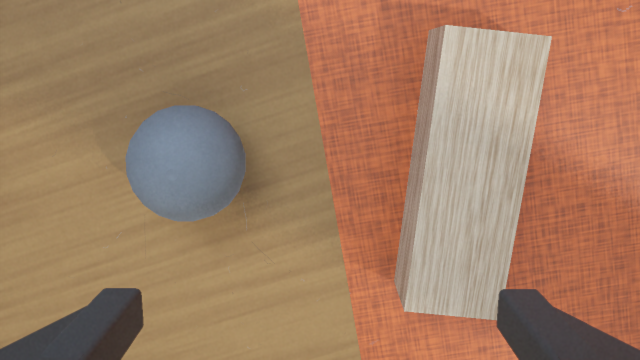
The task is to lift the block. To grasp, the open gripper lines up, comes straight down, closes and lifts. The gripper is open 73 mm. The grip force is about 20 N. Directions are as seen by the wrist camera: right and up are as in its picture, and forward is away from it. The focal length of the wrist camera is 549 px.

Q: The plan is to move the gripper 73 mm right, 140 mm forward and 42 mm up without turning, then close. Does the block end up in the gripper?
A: Yes

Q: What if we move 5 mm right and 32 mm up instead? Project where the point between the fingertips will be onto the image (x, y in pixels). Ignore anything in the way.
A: (343, 153)

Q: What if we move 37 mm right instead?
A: (501, 308)

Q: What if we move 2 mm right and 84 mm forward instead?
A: (325, 253)

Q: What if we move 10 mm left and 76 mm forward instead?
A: (291, 257)

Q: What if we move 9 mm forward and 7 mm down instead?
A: (320, 333)

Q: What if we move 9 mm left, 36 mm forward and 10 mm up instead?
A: (287, 239)
